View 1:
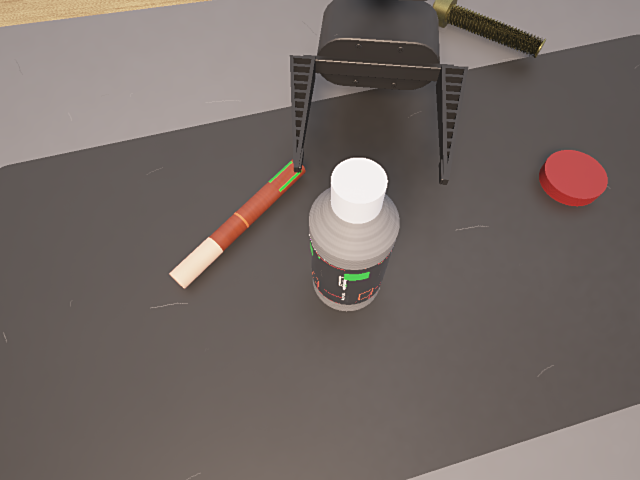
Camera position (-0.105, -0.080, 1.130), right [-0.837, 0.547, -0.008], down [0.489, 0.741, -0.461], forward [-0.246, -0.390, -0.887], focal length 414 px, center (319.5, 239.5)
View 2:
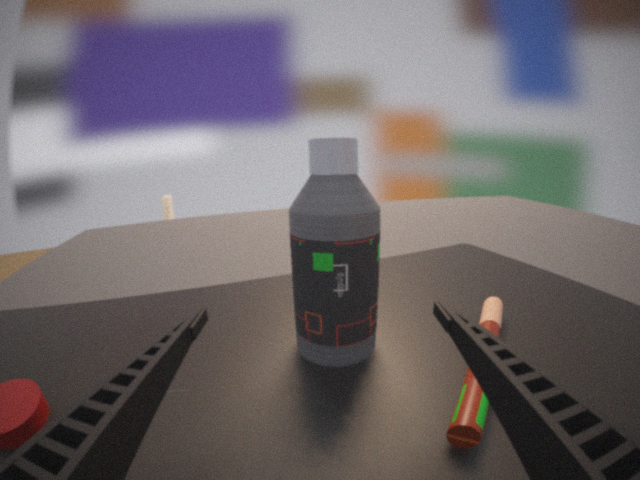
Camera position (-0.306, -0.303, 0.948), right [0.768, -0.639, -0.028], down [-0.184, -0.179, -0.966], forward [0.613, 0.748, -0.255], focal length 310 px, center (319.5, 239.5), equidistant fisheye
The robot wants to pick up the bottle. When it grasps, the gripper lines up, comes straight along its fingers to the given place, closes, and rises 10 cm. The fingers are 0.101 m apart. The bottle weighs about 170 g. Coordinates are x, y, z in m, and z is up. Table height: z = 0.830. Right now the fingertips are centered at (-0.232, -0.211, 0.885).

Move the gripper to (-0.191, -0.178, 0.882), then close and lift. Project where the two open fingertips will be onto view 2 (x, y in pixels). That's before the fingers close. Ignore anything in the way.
(253, 276) and (420, 270)

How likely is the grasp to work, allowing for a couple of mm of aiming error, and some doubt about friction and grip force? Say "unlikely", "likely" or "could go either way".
likely

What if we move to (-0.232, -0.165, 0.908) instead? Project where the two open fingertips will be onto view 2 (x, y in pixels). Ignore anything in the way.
(174, 244) and (359, 238)

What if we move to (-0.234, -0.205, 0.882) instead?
(199, 315) and (418, 310)

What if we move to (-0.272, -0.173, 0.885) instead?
(115, 304) and (309, 309)

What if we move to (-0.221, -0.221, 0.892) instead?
(237, 300) and (465, 291)
